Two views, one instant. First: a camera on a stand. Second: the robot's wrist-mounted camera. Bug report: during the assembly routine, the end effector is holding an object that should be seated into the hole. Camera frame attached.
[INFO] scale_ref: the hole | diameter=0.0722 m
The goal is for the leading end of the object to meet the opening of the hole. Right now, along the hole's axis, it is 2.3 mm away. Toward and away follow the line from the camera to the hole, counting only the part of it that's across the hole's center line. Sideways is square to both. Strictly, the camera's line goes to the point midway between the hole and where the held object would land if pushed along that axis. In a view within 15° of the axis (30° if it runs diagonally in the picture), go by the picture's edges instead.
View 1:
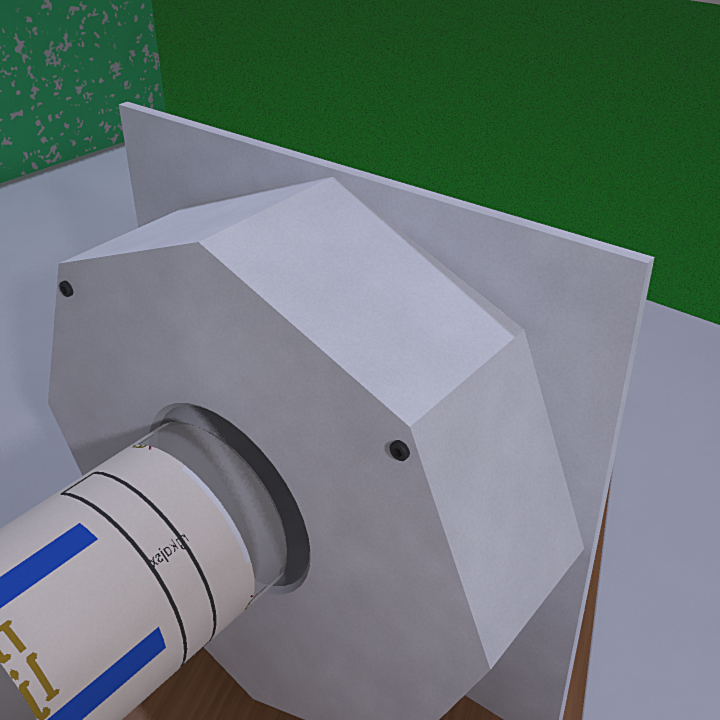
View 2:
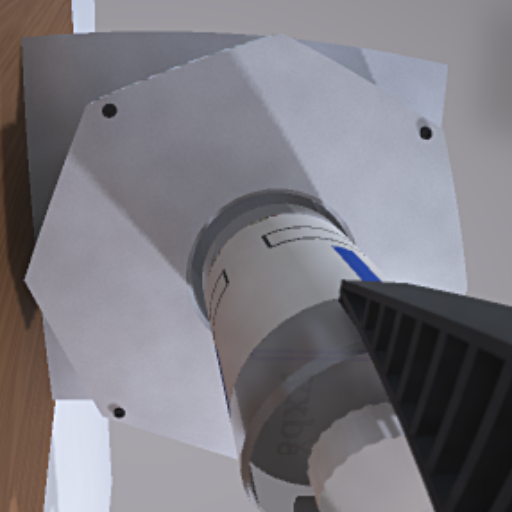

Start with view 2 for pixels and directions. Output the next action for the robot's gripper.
It's lined up and straight, so push it straight in.
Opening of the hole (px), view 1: [225, 501]
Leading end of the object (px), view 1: [219, 503]
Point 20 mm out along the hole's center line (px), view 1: [181, 535]
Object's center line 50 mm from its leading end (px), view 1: [99, 594]
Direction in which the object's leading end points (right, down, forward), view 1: [0.61, -0.44, 0.66]
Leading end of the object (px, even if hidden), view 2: [277, 276]
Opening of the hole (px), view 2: [275, 275]
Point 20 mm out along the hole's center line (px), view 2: [285, 295]
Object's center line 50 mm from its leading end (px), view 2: [308, 333]
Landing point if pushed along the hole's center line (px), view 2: [276, 274]
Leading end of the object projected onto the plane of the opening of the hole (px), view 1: [224, 499]

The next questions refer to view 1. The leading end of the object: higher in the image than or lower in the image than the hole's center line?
Higher

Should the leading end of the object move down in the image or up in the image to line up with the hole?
Down
